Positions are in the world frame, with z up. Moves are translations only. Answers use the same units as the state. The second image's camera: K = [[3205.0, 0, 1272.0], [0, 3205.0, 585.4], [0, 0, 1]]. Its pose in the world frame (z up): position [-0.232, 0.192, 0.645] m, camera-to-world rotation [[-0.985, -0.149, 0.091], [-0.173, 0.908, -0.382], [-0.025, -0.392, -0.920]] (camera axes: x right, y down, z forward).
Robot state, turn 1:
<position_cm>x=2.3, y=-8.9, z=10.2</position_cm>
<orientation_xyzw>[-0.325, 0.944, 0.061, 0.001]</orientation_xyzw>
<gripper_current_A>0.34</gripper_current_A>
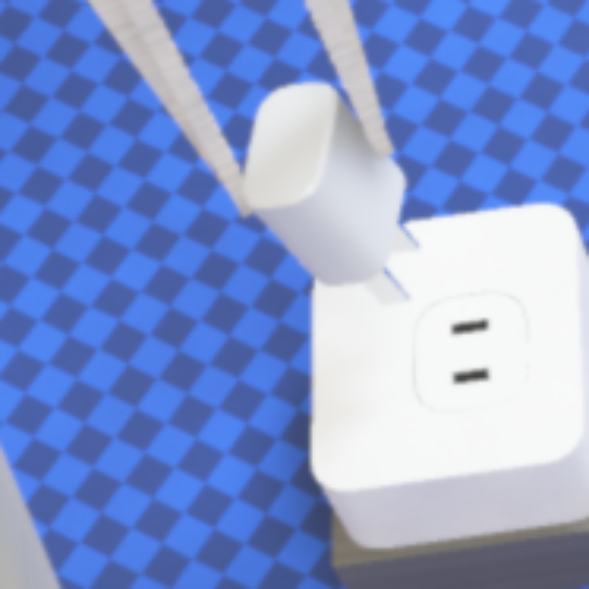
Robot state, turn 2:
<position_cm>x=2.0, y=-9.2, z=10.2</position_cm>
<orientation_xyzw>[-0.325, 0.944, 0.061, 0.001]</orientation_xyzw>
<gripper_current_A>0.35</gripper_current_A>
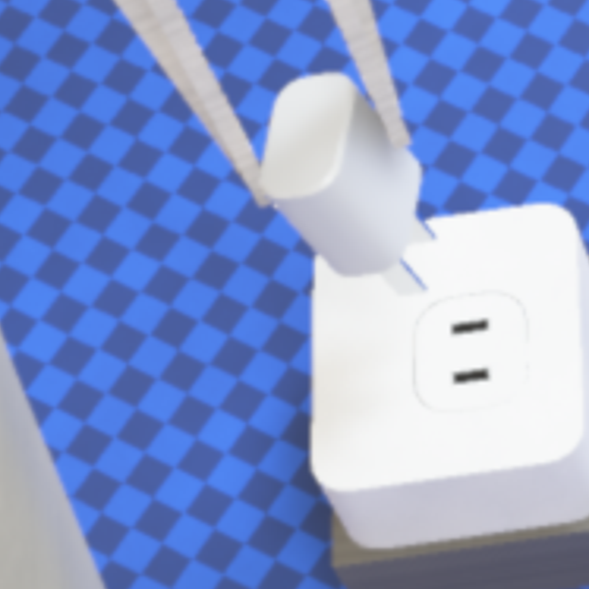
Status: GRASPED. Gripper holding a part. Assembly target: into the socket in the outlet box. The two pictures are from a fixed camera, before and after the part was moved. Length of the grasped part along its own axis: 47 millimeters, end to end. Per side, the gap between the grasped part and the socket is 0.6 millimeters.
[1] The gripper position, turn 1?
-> x=2.3, y=-8.9, z=10.2
